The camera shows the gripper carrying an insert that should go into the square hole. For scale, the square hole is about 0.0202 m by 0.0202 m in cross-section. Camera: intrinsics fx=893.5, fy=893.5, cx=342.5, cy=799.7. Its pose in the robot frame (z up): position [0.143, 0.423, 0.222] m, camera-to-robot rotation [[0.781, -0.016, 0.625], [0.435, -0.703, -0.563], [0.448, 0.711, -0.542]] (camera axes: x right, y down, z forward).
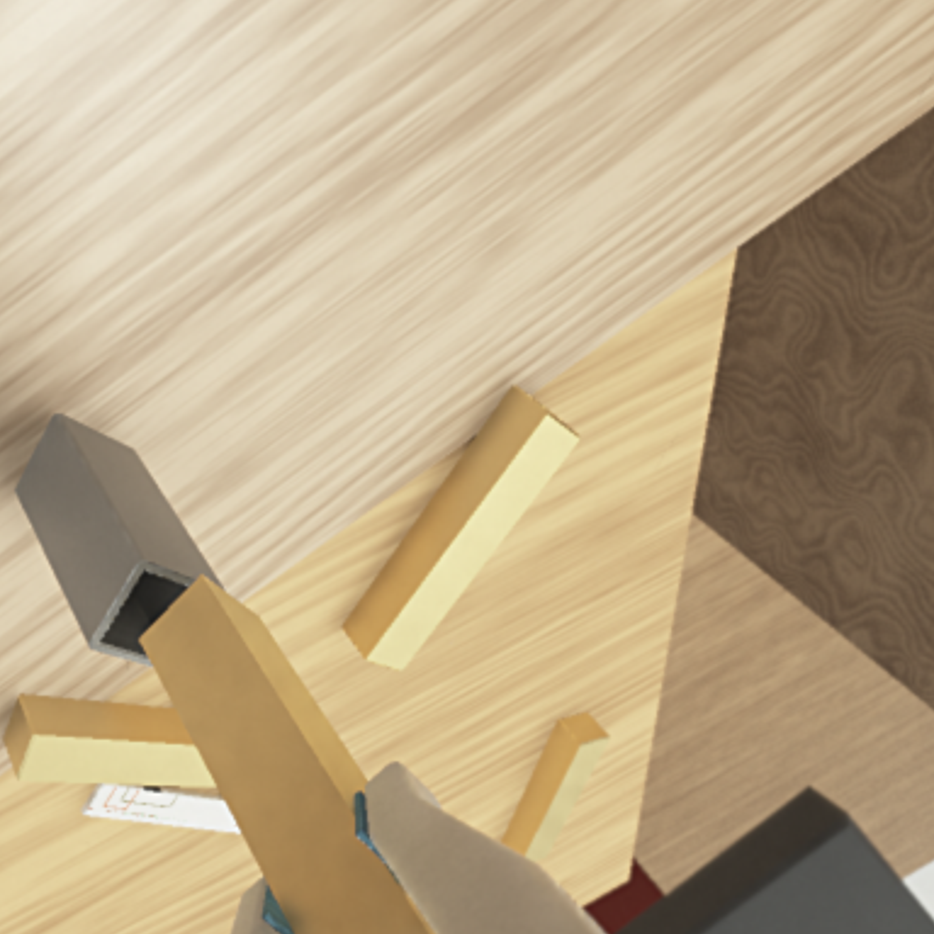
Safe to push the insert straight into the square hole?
Not yet. Twist the insert 13 deg counterclockwise, as seen from its tail end. Move the insert 7 mm left and 3 mm to the far side. Then push it straight in.

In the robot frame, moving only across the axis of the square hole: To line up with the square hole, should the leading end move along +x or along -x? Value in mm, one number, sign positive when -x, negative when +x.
3

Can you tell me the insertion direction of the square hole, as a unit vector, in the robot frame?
[0.00, 0.00, -1.00]

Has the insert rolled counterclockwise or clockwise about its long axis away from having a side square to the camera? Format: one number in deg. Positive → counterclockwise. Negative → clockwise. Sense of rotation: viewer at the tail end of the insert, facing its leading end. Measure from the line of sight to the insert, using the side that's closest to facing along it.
20
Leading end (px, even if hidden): (199, 625)
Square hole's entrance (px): (160, 621)
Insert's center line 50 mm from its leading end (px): (293, 784)
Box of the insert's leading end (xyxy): [142, 576, 252, 669]
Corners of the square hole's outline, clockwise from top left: (144, 572), (217, 599), (173, 665), (100, 643)
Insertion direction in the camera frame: [-0.45, -0.71, 0.54]
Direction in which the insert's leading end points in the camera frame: [-0.45, -0.71, 0.54]

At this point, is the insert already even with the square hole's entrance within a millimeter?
No
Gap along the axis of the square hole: 10 mm
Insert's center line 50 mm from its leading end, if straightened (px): (293, 784)
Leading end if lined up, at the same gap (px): (175, 648)
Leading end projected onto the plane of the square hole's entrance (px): (183, 598)
